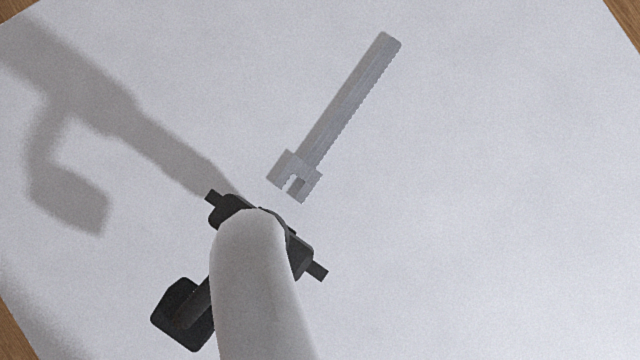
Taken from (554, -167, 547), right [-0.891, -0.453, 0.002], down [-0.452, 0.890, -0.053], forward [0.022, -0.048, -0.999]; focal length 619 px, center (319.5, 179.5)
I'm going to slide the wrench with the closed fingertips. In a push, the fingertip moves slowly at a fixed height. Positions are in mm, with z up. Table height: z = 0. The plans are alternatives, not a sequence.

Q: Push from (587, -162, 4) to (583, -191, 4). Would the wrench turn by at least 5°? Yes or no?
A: No

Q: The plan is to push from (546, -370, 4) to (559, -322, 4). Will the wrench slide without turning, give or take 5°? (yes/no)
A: yes

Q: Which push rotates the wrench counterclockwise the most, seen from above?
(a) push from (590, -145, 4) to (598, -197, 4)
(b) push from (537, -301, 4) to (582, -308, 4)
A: (b)
